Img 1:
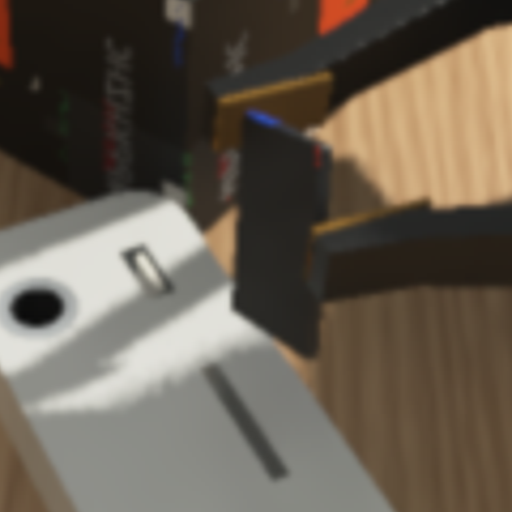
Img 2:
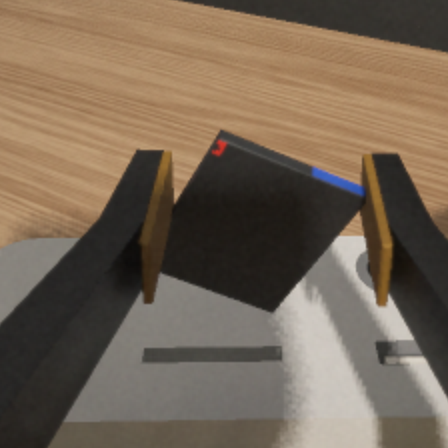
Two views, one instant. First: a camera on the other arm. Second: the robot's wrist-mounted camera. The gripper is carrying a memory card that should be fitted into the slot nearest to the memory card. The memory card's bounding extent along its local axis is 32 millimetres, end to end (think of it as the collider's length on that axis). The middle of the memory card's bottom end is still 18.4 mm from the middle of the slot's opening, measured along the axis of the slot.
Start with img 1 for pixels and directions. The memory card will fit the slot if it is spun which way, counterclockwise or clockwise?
counterclockwise

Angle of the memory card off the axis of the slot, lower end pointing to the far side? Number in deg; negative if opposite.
-29

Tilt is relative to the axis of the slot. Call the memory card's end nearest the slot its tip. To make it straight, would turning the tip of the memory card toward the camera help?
No

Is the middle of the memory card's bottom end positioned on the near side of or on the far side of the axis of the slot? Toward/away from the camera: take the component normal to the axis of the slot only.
far side

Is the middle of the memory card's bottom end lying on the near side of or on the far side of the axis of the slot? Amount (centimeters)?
far side, 0.16 cm
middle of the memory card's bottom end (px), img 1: [272, 334]
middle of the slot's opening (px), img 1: [243, 419]
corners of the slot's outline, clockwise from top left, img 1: [199, 368], [216, 362], [290, 474], [272, 481]
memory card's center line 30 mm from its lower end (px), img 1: [285, 141]
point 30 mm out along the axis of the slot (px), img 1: [252, 287]
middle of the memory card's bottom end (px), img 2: [208, 284]
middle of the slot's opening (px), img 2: [212, 354]
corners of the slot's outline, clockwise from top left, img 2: [144, 347], [282, 346], [283, 361], [141, 362]
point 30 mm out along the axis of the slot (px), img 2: [211, 210]
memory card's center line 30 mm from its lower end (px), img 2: [290, 172]
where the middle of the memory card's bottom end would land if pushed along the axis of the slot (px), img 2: [209, 373]
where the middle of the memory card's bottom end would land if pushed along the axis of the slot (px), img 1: [266, 413]

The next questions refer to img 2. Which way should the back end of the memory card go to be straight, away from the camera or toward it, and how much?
Away from the camera, 18 degrees.

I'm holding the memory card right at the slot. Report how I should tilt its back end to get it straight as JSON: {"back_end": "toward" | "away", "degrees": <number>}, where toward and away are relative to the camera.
{"back_end": "away", "degrees": 18}
